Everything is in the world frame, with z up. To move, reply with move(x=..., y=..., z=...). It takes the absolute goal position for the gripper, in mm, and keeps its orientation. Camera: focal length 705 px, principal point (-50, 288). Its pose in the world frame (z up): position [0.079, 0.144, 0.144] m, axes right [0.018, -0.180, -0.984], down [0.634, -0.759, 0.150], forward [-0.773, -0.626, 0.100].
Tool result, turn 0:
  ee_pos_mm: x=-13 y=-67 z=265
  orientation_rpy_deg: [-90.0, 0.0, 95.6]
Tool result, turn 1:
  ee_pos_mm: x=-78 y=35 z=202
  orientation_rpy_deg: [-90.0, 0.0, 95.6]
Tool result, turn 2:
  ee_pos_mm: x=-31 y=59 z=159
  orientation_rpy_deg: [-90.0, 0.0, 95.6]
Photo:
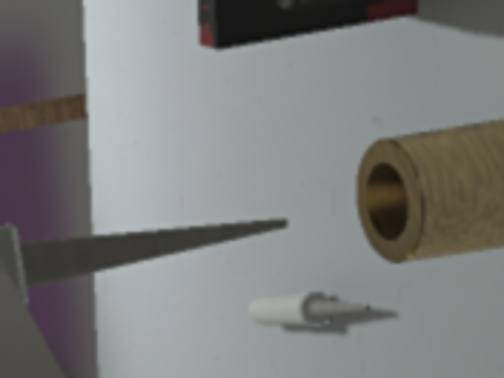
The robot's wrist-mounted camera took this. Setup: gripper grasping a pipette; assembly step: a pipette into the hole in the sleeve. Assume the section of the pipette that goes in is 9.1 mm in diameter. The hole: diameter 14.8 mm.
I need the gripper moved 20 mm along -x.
move(x=-51, y=59, z=159)
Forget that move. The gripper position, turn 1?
x=-78 y=35 z=202
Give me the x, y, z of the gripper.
x=-31 y=59 z=159
